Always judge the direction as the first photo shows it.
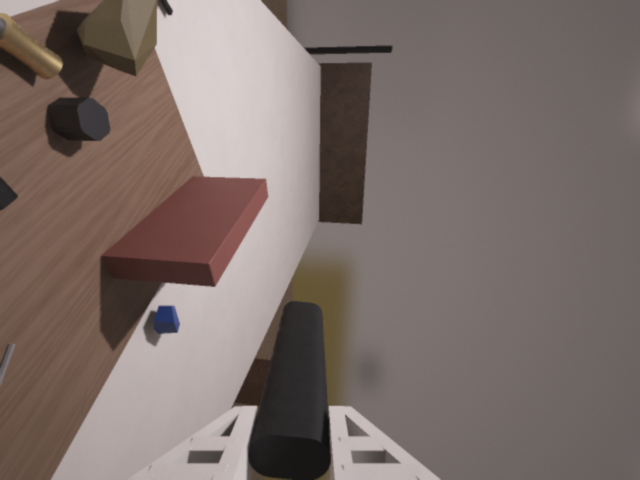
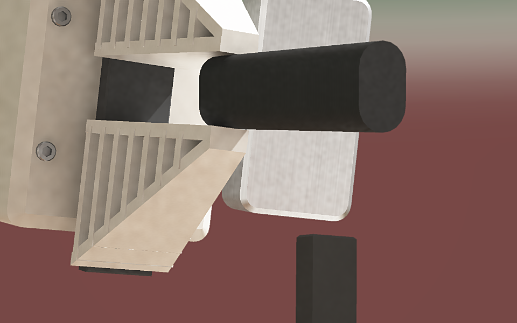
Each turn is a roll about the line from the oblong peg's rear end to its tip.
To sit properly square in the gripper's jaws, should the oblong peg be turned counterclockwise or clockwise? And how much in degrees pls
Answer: counterclockwise, 7 degrees
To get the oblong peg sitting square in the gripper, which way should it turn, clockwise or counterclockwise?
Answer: counterclockwise
